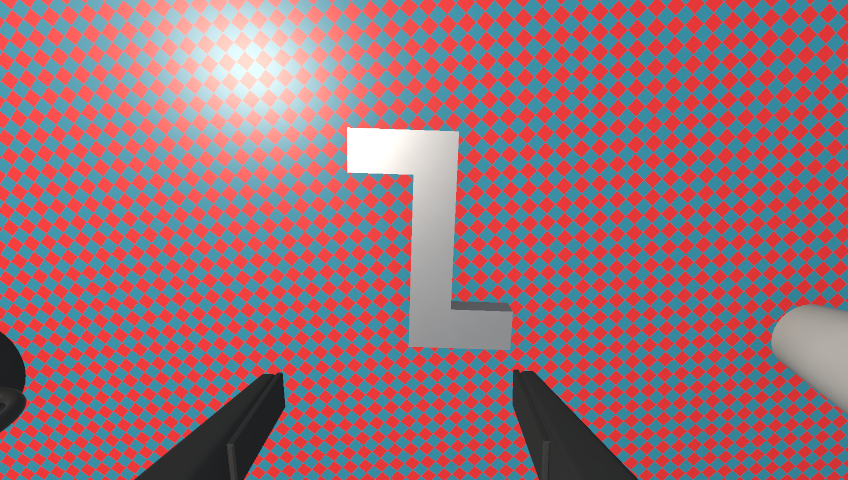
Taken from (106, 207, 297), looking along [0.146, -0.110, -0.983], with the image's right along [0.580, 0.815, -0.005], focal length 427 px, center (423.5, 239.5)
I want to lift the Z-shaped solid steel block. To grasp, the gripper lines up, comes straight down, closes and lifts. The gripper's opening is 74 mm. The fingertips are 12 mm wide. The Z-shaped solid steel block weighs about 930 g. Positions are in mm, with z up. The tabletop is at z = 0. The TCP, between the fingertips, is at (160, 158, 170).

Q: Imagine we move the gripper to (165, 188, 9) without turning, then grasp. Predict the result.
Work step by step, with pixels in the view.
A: Open fingertips: (399, 248) and (507, 247)
Their height above the table: 9 mm
Way in: clear.
The fingers overlap it by 10 mm from their tips.
Width at the pads: 28 mm
Once gripped, the pads press on it head-on.
Weight: about 930 g
Center of mass: (432, 241), 5 mm horizontally from the middle of where it's gripped
The pads can hold that.
Answer: It's held firmly, and lifts cleanly.

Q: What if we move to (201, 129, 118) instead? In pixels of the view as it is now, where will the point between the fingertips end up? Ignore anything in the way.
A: (407, 428)

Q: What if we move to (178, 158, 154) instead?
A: (430, 404)
